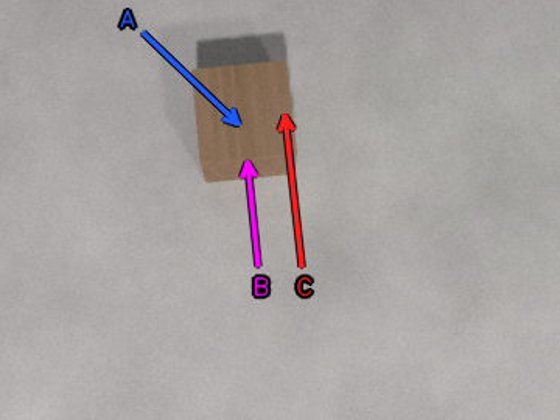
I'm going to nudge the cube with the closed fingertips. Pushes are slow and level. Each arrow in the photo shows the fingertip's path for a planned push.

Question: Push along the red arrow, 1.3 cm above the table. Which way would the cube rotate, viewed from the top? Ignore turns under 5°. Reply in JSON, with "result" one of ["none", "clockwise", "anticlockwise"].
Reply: {"result": "anticlockwise"}
